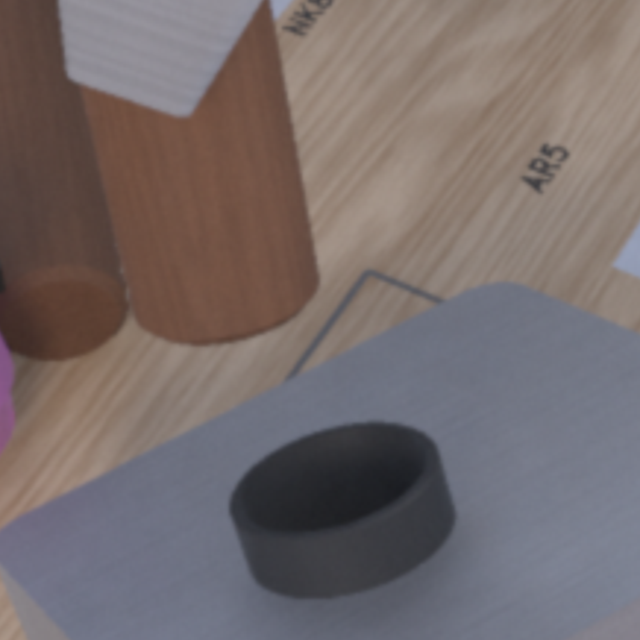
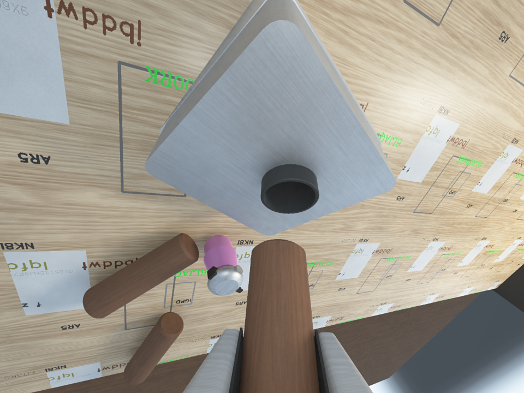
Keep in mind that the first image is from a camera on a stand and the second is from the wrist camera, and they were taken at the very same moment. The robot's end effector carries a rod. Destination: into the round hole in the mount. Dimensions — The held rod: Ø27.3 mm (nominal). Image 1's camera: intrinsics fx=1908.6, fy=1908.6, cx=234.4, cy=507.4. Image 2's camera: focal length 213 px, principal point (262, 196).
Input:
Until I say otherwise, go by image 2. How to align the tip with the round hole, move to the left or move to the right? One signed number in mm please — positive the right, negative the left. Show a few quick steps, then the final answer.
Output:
Tip at (278, 251), round hole at (289, 198)
Gap along the axis ≈ 26.7 mm
Pushed straight in, it lands at (277, 208)
Its miss has a component of 11.9 px to the left
Scale that way ≈ 1.77 px/mm
Offset = 11.9 / 1.77 = 6.7 mm
=> 6.7
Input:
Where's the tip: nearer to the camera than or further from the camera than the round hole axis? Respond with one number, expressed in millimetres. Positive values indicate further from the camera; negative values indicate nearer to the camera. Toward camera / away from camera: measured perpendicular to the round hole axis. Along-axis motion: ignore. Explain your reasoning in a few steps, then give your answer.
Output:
Image 2: tip at (278, 251), round hole at (289, 198)
Image 1: tip at (228, 307), round hole at (332, 477)
Let g be the gap along the axis, d the offset away from image 2's camera, and s the offset to the right in image 2
s ≈ -6.7 mm
In image 2 it looks 26.8 mm out along the axis: 0.8 g + 0.6 d + 0.02 s = 26.8
In image 1 it looks -7.0 mm across the axis (right is positive): -0.96 d - 0.28 s = -7.0
Solving: g = 26.7 mm, d = 9.2 mm
=> 9.2
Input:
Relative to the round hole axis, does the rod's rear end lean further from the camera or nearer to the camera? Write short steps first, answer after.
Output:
If it were straight, the rod would be seen about 67° from end-on
It's seen about 61° from end-on
Its rear end leans 67 - 61 = 6° nearer to the camera, so its tip points further from the camera
=> Nearer
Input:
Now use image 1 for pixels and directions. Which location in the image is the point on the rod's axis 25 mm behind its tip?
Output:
(195, 144)
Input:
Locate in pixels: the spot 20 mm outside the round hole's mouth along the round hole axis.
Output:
(295, 358)
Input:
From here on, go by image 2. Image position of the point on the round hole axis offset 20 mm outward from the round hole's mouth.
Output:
(291, 230)
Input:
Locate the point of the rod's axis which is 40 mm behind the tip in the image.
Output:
(278, 345)
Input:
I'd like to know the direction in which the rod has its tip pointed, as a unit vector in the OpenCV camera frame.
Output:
[0.05, -0.73, 0.69]
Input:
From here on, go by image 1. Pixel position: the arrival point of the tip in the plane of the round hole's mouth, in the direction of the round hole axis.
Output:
(279, 464)
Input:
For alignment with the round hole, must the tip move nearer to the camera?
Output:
Yes
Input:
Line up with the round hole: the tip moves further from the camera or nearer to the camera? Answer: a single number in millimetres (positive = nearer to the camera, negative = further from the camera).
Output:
9.1
